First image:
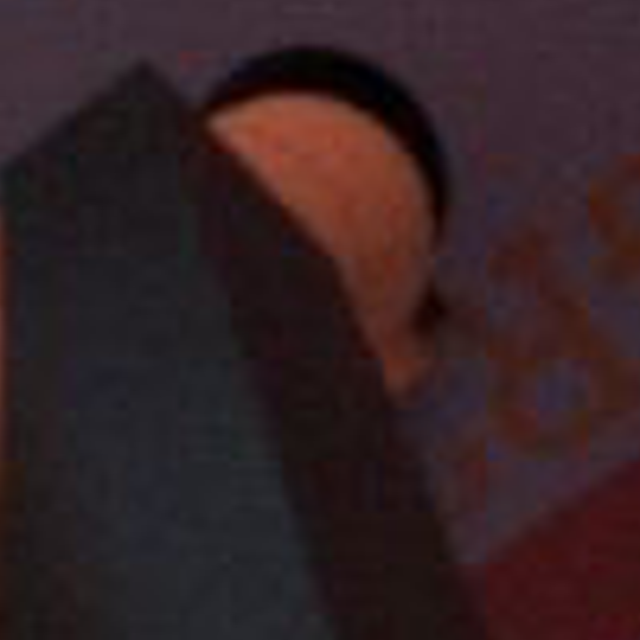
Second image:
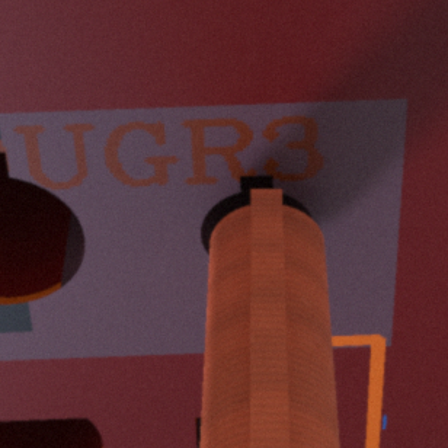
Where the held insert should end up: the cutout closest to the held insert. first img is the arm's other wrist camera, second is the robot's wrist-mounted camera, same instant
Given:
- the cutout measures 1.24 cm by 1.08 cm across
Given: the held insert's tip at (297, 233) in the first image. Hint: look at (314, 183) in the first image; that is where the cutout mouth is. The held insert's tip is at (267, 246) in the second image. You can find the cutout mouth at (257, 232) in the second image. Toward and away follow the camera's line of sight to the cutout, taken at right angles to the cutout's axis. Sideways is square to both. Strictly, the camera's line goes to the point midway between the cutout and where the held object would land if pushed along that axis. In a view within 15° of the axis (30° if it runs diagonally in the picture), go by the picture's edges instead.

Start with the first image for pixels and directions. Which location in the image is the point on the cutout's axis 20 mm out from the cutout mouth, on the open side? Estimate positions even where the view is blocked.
(162, 264)

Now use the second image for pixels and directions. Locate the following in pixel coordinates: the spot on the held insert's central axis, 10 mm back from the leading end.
(268, 335)

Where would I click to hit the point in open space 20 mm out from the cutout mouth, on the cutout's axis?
(269, 420)

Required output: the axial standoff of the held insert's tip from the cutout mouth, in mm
3

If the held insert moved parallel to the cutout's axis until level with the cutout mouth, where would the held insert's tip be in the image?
(265, 222)

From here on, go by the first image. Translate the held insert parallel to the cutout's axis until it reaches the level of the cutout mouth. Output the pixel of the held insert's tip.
(318, 221)

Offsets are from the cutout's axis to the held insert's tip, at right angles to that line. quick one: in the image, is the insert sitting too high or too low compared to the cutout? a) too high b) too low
b

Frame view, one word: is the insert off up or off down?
down

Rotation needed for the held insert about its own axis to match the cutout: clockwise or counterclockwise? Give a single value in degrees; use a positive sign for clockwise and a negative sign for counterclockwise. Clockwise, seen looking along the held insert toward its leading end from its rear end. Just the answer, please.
0.0

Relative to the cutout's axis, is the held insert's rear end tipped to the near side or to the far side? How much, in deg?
2.6 degrees to the near side

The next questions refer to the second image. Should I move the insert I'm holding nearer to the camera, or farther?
I should move it farther.

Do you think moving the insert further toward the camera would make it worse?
Yes
